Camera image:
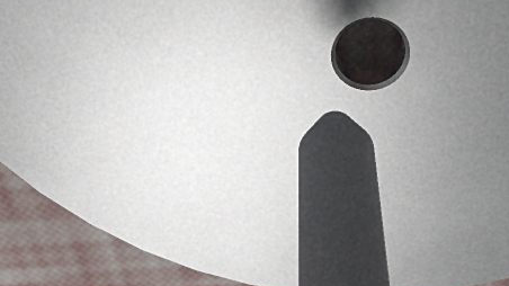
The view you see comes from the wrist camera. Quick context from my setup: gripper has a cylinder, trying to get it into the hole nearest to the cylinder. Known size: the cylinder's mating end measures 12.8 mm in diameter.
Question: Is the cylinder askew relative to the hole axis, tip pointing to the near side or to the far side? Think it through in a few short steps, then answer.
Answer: If it were straight, the cylinder would be seen about 32° from end-on
It's seen about 34° from end-on
Its back end leans 34 - 32 = 2° to the far side, so its tip points to the near side
Answer: Near side
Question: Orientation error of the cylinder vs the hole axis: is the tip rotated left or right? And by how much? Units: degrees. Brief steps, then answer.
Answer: Tip at [334, 126]
30 mm back along its center line: [341, 240]
If it were straight, that would be at [345, 235]
The difference has a component of 4.7 px left
At about 6.74 px/mm, that's 4.7 / 6.74 = 0.7 mm
Its back end leans asin(0.7 / 30) = 1° that way, so its tip points right
Answer: Right, 1 degree
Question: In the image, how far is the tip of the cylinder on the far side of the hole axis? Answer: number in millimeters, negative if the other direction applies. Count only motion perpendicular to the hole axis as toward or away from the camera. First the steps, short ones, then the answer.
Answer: Tip at [334, 126], hole at [370, 55]
Gap along the axis ≈ 17.6 mm
Pushed straight in, it lands at [330, 76]
Its miss has a component of 15.2 px to the far side
Scale that way ≈ 4.81 px/mm
Offset = 15.2 / 4.81 = 3.2 mm
Answer: 3.2
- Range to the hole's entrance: 15.9 cm
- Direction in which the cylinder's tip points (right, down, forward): [-0.04, -0.70, 0.71]
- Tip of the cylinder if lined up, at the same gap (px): [379, 103]
